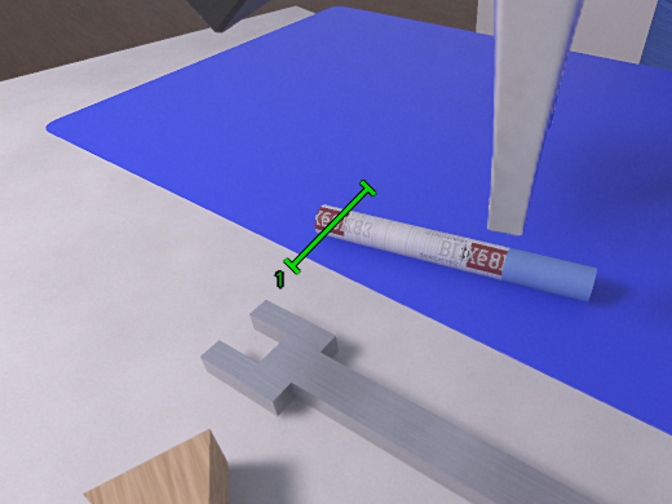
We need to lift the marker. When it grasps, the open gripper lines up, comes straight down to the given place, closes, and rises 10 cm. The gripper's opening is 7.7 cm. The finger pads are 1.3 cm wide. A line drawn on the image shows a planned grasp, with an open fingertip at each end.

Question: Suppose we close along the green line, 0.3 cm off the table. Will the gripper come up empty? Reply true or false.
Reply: false
